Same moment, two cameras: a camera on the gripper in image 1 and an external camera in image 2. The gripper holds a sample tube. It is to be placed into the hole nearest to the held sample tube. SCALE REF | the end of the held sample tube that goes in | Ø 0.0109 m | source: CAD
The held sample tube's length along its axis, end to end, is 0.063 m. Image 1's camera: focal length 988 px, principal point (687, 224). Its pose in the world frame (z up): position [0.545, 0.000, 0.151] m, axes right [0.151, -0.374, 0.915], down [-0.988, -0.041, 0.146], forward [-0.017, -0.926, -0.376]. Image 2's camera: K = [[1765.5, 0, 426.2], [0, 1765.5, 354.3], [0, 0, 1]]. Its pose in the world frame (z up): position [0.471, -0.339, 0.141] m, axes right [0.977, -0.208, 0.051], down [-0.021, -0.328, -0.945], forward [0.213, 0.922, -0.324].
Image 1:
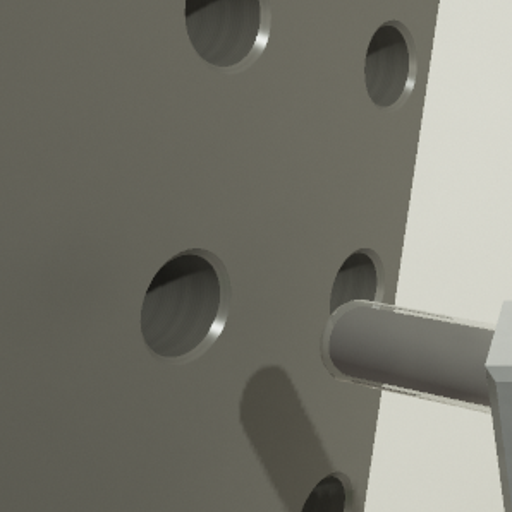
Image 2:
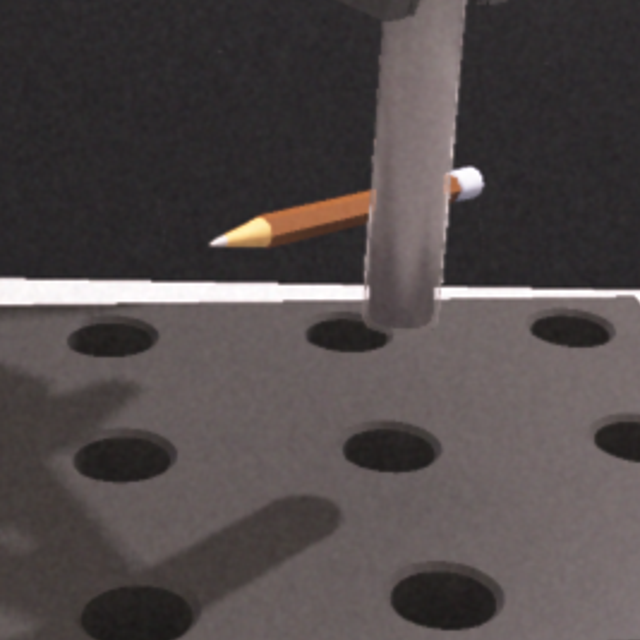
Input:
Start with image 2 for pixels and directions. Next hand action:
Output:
Tilt the sample tube's rear end 7.6° closer to the camera, pivoting on its tip. Move the sample tube 3.9 mm farther from the camera. Then slide it straight in.

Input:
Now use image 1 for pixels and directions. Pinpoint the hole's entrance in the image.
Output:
(188, 307)

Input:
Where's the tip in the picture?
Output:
(347, 339)

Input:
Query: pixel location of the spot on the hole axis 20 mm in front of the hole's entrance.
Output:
(316, 333)

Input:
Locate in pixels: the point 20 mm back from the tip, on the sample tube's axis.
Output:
(473, 364)

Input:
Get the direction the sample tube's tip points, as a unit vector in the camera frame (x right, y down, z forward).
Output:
[-0.92, -0.12, 0.38]

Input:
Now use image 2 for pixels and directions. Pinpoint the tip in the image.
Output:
(399, 324)

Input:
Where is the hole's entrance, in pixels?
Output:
(389, 446)

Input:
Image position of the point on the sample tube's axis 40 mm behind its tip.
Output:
(421, 44)

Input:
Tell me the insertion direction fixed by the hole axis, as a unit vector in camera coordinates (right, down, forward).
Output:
[-0.08, 0.90, 0.44]

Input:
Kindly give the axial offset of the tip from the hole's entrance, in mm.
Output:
22.0 mm

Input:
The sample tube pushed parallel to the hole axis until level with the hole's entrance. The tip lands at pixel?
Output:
(389, 458)

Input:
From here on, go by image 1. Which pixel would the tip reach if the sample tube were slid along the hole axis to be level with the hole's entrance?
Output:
(208, 310)

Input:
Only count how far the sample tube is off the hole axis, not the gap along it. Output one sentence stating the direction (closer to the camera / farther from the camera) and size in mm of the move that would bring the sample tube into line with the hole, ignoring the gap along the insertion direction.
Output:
Move it 3.9 mm closer to the camera.
